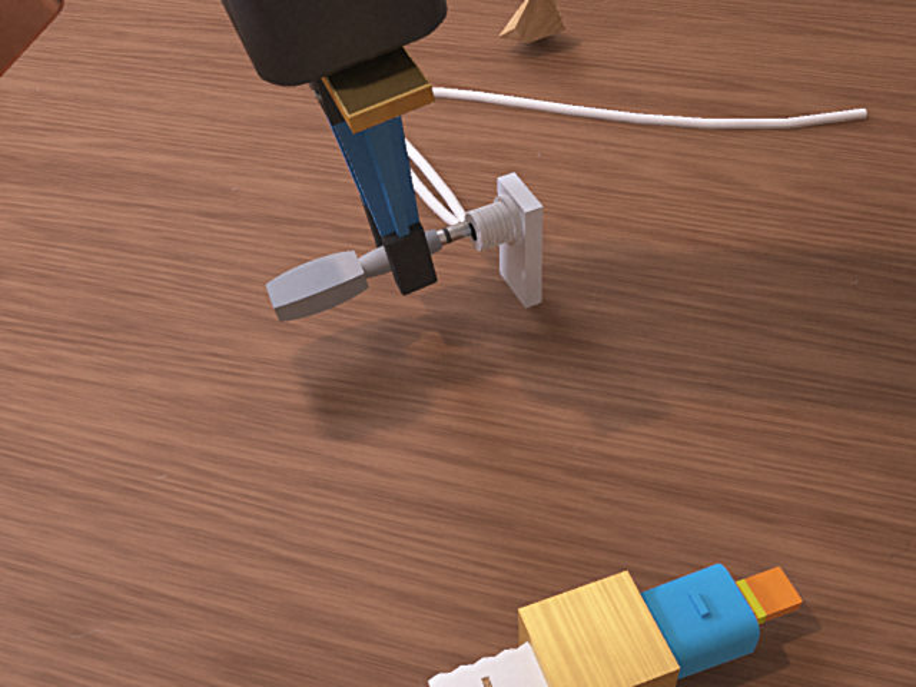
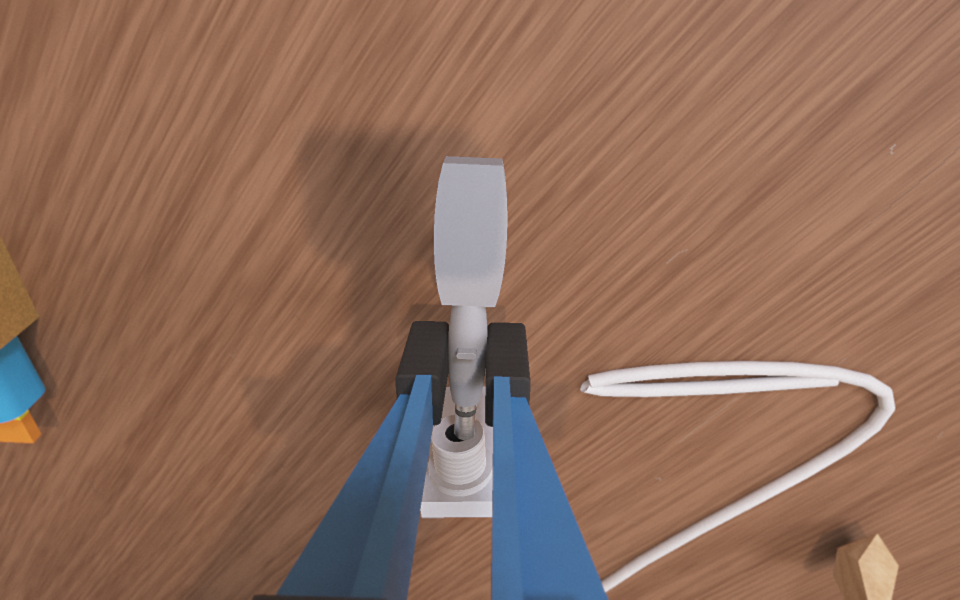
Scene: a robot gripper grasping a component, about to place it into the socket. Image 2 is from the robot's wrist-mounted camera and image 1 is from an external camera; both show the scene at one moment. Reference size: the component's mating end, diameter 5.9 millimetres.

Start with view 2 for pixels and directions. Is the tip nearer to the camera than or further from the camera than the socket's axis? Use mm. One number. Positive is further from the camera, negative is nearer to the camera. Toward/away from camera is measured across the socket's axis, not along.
-1.2

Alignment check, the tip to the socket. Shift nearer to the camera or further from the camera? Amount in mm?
Further, 1.2 mm

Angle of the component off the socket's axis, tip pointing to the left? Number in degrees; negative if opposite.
5

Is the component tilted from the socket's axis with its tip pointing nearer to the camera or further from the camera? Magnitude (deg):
Nearer, 7°

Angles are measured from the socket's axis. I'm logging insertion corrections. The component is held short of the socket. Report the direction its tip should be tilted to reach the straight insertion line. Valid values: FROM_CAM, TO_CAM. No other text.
FROM_CAM

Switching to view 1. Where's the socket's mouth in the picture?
(472, 232)

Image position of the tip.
(468, 227)

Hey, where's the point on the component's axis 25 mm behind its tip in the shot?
(406, 251)

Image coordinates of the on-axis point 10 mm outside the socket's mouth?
(448, 240)

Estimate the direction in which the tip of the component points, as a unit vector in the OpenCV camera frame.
[0.92, -0.37, 0.11]

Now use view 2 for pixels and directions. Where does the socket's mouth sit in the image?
(457, 432)

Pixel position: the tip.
(464, 433)

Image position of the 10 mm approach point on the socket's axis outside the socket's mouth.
(455, 407)

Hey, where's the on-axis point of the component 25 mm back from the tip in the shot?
(467, 359)

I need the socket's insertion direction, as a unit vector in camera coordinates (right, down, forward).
[0.04, 0.84, 0.55]

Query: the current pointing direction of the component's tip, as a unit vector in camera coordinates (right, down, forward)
[-0.04, 0.90, 0.44]

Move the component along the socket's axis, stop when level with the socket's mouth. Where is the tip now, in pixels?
(464, 435)

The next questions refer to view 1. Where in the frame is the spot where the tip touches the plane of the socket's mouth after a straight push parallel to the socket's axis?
(470, 226)

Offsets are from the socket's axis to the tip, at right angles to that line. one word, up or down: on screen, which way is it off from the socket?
up

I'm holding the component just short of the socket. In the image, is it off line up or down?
up
